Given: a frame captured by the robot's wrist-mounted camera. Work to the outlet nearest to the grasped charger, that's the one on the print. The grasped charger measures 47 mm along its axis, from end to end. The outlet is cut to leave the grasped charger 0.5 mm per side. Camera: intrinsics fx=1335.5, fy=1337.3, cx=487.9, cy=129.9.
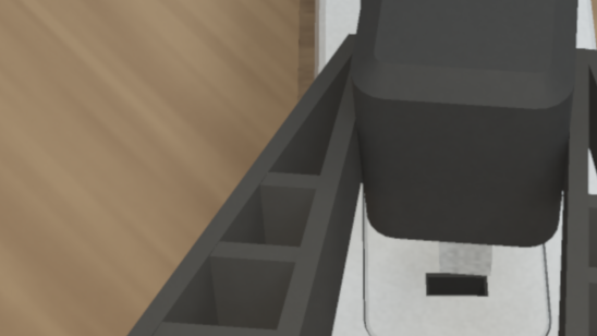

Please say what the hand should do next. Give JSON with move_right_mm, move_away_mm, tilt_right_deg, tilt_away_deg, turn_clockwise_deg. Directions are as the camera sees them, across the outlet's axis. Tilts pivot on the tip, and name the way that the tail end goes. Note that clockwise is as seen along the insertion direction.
{"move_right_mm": -1.4, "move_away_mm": 0.9, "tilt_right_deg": 8, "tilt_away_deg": -2, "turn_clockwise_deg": -8}
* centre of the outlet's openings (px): (454, 239)
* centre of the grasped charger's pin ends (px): (469, 226)
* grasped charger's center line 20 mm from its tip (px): (470, 134)
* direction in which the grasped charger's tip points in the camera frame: [-0.01, 0.58, 0.81]
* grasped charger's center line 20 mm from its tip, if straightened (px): (493, 146)
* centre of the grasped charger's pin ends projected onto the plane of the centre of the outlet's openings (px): (463, 248)
